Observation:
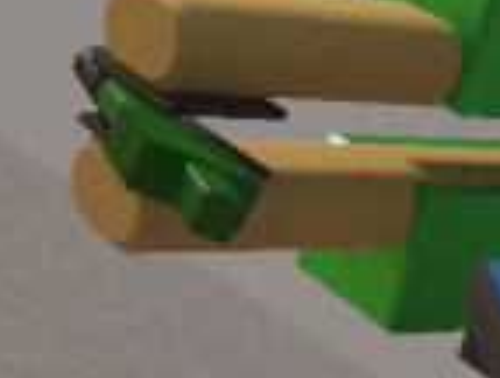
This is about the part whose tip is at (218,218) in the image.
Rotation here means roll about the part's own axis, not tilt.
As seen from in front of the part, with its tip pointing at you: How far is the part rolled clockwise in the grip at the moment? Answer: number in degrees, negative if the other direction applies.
14

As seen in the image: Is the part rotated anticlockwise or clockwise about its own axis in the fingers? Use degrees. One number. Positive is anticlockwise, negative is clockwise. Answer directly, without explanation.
-14

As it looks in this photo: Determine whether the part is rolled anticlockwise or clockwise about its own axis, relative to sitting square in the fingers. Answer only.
Clockwise
